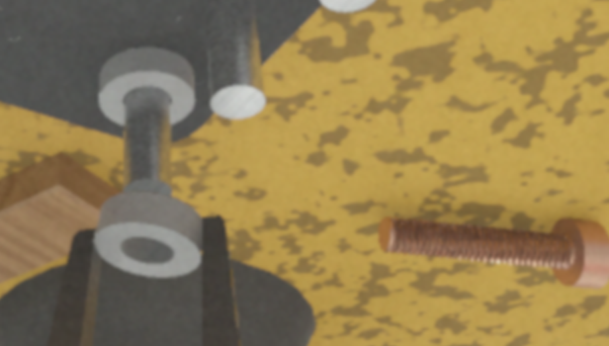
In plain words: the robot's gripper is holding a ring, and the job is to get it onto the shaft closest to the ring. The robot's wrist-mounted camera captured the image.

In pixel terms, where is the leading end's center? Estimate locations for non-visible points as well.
(152, 218)
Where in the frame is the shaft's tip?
(147, 192)
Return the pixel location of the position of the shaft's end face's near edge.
(147, 179)
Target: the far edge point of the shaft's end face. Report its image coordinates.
(147, 205)
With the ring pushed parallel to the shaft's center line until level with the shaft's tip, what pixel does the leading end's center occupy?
(152, 192)
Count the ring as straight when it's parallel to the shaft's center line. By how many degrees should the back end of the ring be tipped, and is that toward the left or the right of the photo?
10°, toward the right.
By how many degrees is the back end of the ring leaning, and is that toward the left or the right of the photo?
10°, toward the left.
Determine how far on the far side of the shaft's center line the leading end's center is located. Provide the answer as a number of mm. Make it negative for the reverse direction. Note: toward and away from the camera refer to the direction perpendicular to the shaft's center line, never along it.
0.0
